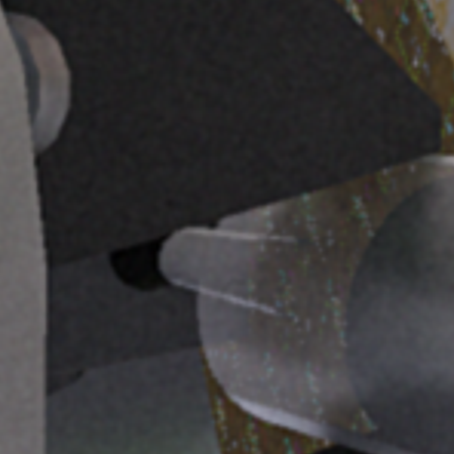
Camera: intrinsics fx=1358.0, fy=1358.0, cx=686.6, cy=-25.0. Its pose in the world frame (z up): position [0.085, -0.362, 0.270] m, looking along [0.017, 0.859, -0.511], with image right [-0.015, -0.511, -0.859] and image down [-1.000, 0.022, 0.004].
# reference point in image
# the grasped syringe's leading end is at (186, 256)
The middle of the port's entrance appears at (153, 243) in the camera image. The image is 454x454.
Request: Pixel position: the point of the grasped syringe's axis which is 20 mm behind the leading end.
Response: (332, 285)

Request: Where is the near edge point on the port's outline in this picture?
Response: (110, 234)

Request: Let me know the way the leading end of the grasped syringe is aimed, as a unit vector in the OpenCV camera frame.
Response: [-0.77, 0.03, 0.64]

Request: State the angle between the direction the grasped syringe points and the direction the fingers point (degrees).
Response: 69 degrees

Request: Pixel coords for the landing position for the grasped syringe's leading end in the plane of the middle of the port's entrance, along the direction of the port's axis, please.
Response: (175, 253)

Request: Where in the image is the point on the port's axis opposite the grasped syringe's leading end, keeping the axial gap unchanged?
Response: (165, 245)

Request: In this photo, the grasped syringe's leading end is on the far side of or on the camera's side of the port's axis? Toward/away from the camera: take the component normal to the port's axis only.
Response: Far side

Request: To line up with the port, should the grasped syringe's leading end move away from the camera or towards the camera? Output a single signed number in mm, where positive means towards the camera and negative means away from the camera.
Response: 2.1

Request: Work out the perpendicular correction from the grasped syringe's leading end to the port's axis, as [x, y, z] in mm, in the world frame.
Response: [1.2, -0.6, 1.8]

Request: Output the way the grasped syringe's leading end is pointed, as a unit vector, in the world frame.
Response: [0.00, 0.94, 0.33]

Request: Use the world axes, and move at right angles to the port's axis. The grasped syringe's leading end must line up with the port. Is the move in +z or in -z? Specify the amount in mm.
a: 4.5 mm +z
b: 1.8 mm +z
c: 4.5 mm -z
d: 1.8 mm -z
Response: b

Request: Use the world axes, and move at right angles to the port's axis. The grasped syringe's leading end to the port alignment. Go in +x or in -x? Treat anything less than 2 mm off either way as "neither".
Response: neither

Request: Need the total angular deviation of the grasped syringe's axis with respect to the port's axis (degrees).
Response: 0 degrees
